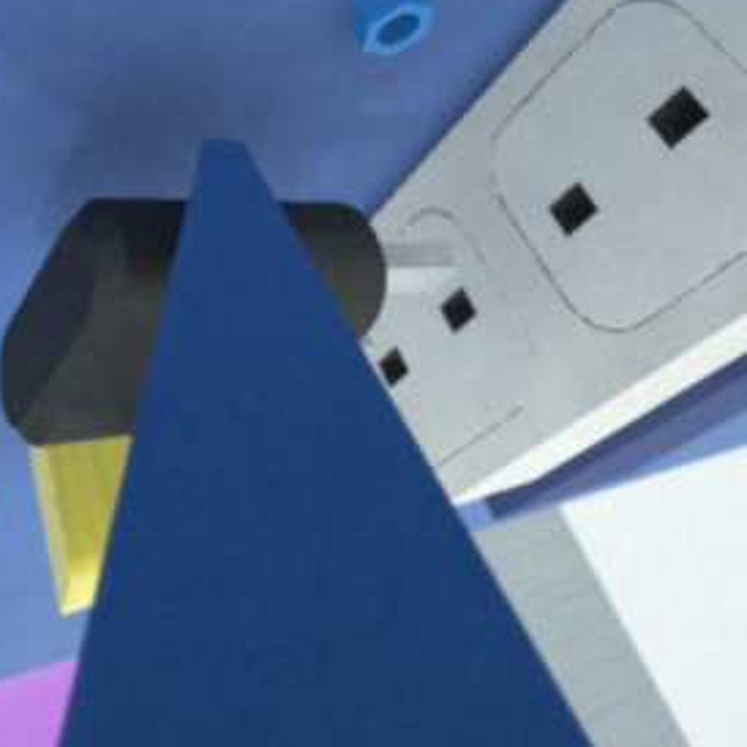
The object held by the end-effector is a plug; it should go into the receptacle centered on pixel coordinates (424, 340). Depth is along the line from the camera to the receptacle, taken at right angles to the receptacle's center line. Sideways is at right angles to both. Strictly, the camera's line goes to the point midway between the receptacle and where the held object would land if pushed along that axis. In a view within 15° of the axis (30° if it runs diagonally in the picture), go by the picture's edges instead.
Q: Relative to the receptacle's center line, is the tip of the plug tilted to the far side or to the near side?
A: far side

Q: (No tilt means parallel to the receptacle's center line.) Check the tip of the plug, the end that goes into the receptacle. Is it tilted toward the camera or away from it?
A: Away from it

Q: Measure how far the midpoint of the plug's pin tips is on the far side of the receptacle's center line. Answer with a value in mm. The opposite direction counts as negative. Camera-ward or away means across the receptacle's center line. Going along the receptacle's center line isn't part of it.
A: -22.3

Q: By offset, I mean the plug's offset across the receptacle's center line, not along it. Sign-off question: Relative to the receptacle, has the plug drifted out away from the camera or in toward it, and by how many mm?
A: In toward the camera, 22.3 mm

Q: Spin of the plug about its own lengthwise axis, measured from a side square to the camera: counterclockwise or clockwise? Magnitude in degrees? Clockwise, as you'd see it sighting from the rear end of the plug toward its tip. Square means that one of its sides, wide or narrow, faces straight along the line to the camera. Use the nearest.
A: counterclockwise, 28 deg

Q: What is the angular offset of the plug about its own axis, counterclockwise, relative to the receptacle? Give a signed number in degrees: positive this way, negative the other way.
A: 2

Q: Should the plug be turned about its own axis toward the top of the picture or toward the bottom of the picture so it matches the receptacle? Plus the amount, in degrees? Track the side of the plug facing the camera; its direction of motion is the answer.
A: down, 2 deg

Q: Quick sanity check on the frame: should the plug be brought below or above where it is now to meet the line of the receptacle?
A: Below

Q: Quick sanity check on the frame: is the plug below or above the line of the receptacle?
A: Above

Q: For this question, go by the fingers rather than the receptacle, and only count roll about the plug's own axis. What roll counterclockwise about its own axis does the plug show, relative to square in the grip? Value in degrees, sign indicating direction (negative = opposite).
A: -30
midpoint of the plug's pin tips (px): (398, 307)
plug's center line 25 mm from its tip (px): (260, 315)
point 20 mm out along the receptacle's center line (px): (334, 357)
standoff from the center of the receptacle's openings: 22.5 mm
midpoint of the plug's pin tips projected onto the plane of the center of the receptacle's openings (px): (506, 289)
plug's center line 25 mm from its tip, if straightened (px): (257, 331)
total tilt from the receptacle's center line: 5 deg
